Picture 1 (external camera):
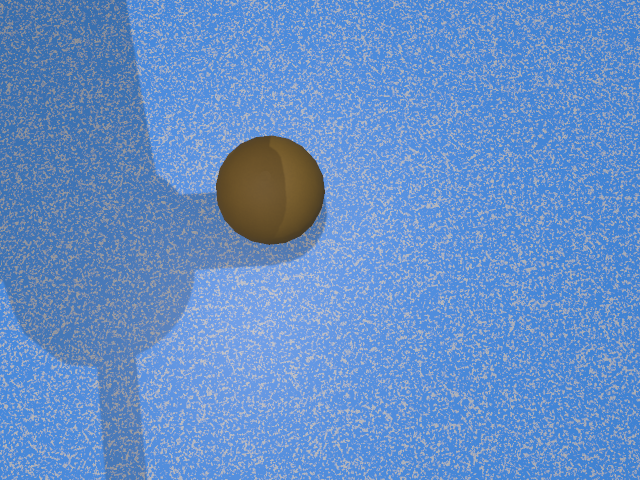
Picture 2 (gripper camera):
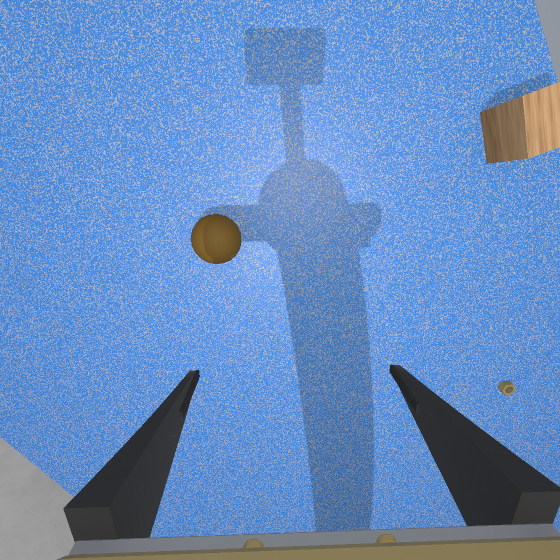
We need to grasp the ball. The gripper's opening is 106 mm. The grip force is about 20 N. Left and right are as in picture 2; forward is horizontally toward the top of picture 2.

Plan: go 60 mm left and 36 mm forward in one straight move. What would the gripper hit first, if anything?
Nothing
